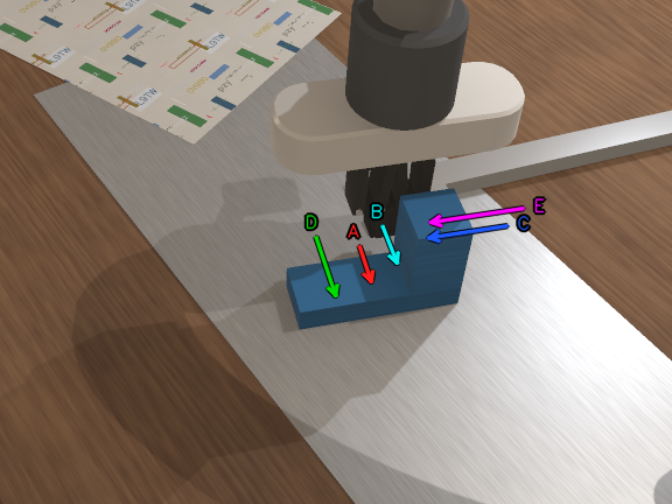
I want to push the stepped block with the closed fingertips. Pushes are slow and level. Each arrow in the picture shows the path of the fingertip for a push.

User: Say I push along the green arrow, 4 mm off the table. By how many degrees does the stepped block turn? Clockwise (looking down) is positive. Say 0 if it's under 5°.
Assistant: -28
